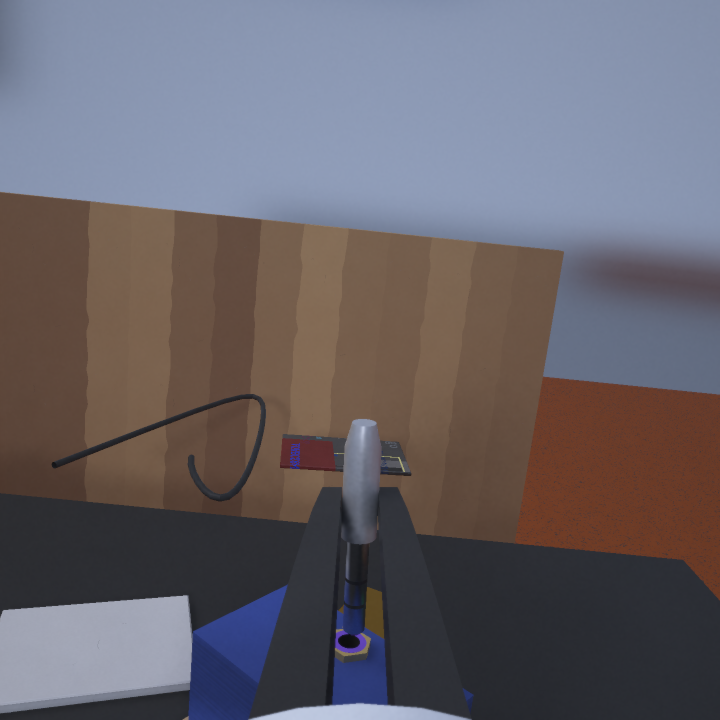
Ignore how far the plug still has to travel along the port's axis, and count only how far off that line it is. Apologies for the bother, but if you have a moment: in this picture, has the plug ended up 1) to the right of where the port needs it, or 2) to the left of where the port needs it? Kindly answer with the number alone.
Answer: 1
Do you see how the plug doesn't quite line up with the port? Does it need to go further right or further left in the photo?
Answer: It needs to go further left.
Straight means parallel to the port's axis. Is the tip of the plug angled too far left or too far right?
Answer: Too far right
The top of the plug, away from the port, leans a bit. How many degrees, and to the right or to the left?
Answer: 3.1° to the left
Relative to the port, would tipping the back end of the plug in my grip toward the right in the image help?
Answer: Yes
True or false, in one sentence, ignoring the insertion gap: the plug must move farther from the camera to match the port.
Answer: True, it must move farther from the camera.
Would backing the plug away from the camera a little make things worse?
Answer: No
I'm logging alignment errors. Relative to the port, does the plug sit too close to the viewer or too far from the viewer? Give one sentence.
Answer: It sits too close to the viewer.
